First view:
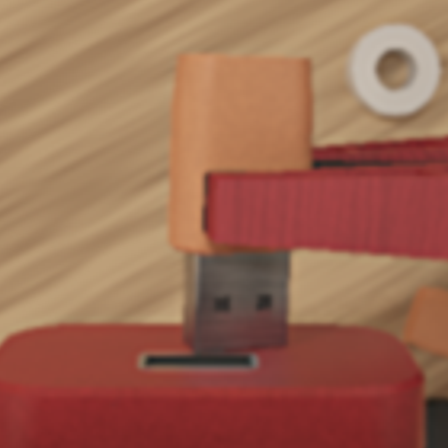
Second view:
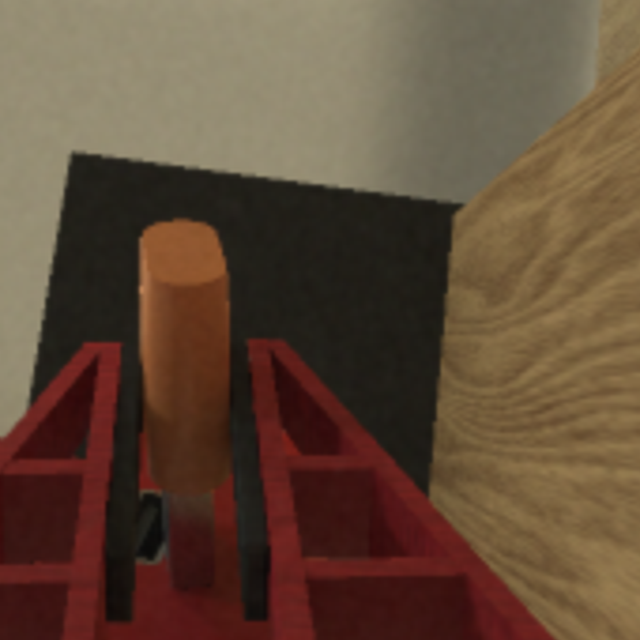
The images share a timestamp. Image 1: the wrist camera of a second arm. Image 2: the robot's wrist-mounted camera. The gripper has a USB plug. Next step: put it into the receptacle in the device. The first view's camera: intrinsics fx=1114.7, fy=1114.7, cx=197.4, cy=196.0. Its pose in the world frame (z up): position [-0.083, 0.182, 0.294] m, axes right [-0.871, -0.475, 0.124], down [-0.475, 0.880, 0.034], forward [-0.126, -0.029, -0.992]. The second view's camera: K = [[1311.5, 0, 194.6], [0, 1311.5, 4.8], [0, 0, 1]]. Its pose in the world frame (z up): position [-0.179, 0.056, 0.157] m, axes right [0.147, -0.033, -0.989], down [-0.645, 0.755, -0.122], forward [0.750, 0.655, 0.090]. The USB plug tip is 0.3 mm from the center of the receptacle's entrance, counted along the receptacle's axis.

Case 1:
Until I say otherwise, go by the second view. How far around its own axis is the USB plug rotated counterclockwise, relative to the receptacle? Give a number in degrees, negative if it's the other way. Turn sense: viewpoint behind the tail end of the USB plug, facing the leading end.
20
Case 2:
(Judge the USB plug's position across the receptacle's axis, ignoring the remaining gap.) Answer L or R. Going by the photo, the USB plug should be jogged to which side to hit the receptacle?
L
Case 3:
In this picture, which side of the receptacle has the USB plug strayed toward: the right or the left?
It has strayed toward the right.
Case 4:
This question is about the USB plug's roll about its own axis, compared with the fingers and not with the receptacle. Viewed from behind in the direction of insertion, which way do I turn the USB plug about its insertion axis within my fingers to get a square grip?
Clockwise
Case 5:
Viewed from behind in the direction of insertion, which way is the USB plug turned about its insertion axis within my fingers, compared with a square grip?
Anticlockwise
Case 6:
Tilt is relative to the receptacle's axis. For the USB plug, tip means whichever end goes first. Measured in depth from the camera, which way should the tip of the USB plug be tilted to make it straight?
Toward the camera
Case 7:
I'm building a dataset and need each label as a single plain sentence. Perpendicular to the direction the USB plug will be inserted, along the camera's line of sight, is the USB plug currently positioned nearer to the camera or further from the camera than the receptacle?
It is positioned nearer to the camera.
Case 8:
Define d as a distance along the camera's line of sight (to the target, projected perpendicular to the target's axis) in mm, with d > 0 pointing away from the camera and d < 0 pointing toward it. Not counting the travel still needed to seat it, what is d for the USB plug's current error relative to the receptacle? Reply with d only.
-5.6
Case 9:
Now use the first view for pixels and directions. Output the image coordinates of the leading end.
(234, 345)
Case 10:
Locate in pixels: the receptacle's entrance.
(198, 361)
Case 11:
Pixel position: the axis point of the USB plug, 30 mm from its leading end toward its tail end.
(243, 93)
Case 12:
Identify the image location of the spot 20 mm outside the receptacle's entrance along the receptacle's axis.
(198, 188)
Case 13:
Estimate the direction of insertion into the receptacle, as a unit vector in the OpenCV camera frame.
[0.00, 0.99, 0.15]
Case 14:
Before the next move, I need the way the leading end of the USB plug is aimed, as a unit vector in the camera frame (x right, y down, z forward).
[-0.03, 0.99, 0.14]
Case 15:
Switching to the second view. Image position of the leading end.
(186, 552)
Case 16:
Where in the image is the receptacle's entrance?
(148, 525)
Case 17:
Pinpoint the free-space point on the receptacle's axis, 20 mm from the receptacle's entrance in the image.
(146, 357)
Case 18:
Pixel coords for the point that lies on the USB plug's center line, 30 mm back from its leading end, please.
(183, 290)
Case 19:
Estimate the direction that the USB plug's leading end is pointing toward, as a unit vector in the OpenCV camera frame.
[0.01, 0.98, 0.22]
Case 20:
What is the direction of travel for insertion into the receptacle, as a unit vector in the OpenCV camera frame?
[0.01, 0.98, 0.19]
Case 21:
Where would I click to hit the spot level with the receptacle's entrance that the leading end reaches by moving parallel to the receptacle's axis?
(186, 555)
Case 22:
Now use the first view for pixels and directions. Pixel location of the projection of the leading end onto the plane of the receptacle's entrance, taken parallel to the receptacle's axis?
(234, 348)
